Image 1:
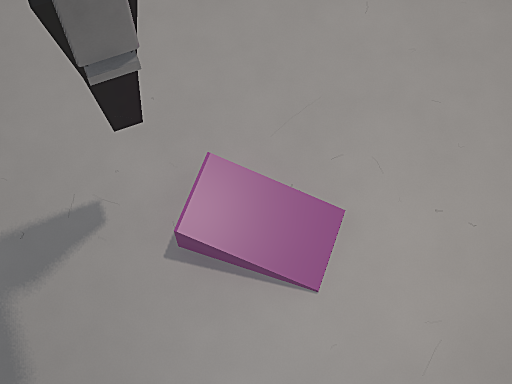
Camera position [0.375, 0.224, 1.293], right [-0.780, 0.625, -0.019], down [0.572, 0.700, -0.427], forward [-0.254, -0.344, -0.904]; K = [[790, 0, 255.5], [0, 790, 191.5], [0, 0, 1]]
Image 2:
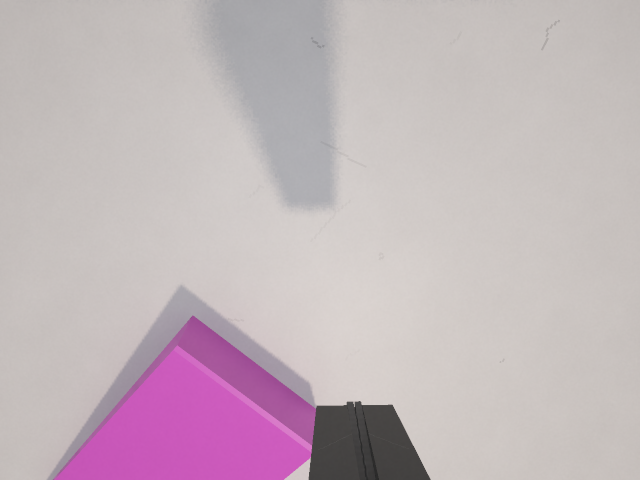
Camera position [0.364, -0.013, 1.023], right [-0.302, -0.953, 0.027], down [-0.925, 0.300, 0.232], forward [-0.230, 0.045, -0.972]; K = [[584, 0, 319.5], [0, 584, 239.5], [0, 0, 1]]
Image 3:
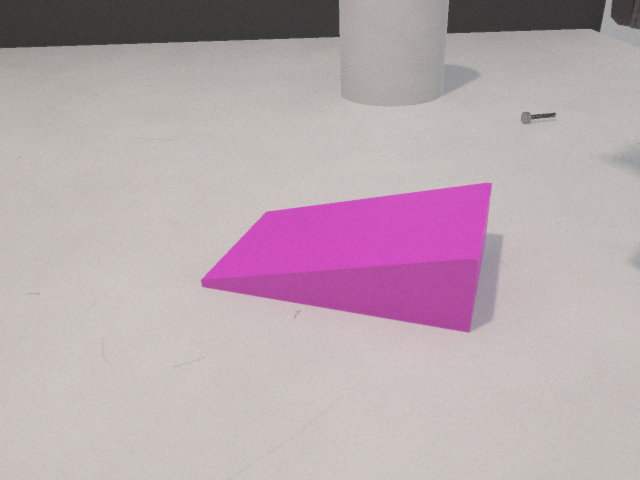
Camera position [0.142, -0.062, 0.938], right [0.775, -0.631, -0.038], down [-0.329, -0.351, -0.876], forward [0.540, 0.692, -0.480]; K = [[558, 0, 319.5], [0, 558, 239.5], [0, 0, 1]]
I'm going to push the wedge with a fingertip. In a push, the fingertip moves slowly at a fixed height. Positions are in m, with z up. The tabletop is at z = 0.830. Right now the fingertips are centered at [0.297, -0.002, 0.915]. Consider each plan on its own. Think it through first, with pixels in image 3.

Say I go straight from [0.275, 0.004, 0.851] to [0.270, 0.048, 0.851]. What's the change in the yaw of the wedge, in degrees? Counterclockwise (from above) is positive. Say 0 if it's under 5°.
Center of mass: [382, 248]
Path: [547, 270] to [418, 225]
Looking along the push, its line passes 0.003 m right of the center of mass.
That leaves almost no lever to turn it.
Answer: 0

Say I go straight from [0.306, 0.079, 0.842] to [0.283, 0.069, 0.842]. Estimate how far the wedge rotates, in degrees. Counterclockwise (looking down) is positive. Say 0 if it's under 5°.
Center of mass: [382, 248]
Path: [421, 191] to [401, 216]
The line of the push goes through the center of mass.
That leaves almost no lever to turn it.
Answer: 0
